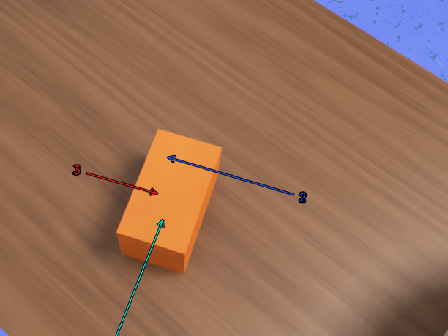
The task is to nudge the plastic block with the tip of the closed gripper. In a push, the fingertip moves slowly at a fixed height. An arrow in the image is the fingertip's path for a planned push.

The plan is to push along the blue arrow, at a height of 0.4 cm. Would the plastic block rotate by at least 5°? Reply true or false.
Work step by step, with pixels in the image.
The push goes from (293, 194) to (168, 157).
In the image, it goes mostly left.
The center of mass is at (171, 201). Projected to the push's height, it's at (171, 209).
The push's line passes above the center of mass.
Pushing left, above the center of mass, turns it counterclockwise.
Answer: true
